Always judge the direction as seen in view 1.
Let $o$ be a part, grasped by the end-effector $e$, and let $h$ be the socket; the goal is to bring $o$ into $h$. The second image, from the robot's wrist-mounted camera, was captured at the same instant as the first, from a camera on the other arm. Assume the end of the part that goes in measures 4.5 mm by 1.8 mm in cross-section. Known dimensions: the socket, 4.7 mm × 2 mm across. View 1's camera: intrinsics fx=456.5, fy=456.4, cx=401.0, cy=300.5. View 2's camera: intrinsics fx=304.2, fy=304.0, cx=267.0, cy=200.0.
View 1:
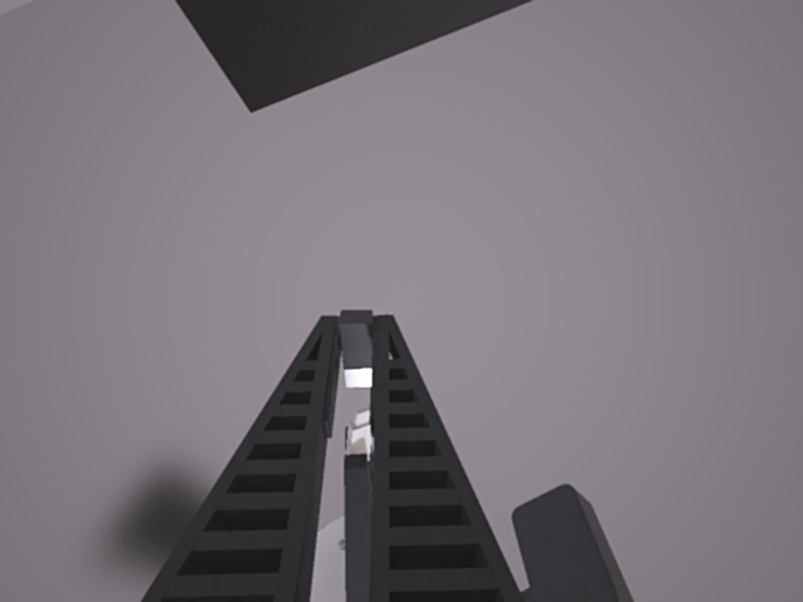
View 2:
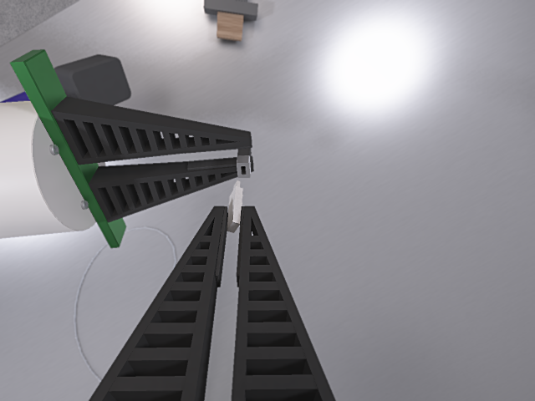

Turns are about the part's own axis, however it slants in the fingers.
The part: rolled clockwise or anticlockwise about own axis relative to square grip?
anticlockwise
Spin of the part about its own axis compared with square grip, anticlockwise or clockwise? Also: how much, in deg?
anticlockwise, 26 deg
